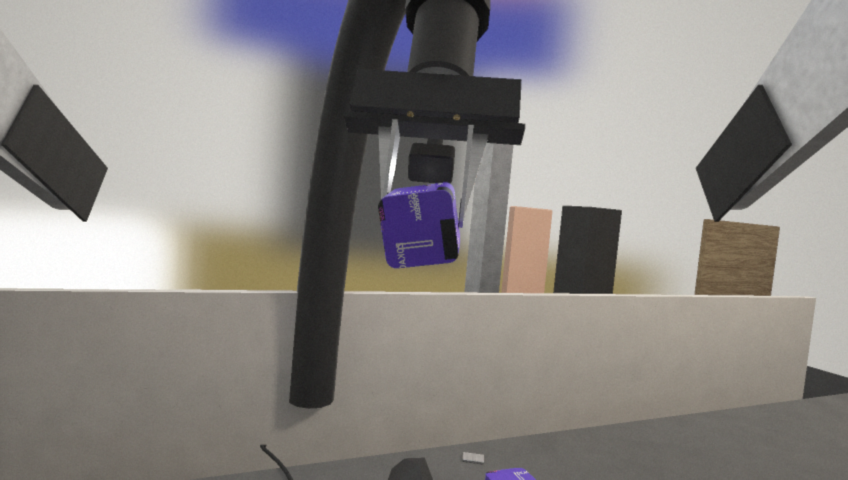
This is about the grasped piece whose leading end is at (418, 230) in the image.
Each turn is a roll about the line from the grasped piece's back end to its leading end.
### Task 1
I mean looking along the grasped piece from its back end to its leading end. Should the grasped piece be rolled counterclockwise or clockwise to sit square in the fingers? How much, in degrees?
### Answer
11.9° counterclockwise
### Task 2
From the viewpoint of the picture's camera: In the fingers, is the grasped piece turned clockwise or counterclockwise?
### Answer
Counterclockwise
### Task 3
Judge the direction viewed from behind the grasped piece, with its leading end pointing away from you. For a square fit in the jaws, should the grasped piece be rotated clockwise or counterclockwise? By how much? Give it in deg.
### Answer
11.9° counterclockwise
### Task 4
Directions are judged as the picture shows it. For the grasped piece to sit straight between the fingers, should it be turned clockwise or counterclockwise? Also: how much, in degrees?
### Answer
11.9° clockwise
